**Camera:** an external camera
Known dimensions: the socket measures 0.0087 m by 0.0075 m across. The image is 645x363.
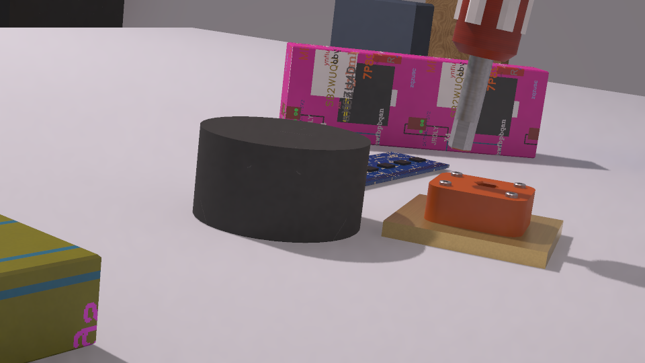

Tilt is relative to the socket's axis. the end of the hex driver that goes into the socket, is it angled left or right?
left
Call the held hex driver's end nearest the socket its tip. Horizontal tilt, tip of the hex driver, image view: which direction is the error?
Left
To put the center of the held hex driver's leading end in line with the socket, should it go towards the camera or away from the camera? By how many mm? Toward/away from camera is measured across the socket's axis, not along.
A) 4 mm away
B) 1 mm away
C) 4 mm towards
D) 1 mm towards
A
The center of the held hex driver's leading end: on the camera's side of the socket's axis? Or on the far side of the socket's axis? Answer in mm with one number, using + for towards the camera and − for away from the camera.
4
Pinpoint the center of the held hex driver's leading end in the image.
[459, 148]
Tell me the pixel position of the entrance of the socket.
[488, 184]
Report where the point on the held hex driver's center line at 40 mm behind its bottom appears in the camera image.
[488, 31]
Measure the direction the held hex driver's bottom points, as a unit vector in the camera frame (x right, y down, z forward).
[-0.21, 0.96, 0.21]
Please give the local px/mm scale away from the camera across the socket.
0.6
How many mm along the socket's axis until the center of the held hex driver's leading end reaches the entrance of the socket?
11 mm
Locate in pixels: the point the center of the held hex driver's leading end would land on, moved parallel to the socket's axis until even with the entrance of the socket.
[454, 181]
